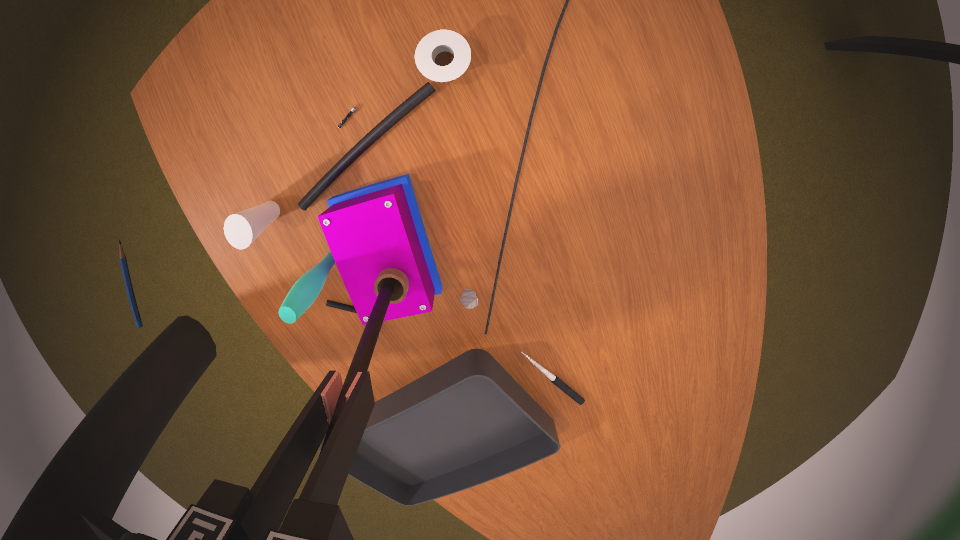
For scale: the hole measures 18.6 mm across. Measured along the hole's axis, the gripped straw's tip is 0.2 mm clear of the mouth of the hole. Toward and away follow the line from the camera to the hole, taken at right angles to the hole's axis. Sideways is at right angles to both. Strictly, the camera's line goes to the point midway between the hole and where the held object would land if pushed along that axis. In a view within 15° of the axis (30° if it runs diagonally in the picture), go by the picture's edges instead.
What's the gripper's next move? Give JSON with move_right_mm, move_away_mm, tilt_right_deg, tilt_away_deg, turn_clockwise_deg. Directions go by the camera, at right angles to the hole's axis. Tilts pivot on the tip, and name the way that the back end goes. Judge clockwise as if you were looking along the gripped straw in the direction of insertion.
{"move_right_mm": 1.9, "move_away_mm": 0.1, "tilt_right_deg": 0, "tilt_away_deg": 0, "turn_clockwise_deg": 0}
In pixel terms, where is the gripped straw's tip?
[387, 288]
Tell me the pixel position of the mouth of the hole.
[390, 289]
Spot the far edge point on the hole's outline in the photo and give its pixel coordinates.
[386, 299]
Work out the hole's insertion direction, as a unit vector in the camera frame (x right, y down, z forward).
[-0.04, -0.43, 0.90]
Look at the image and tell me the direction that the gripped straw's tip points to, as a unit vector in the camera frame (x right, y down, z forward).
[-0.05, -0.43, 0.90]
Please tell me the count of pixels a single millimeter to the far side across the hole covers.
1.2
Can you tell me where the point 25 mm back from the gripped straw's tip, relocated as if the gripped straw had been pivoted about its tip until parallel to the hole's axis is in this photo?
[380, 307]
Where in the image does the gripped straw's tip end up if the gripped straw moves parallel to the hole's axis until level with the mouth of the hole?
[387, 288]
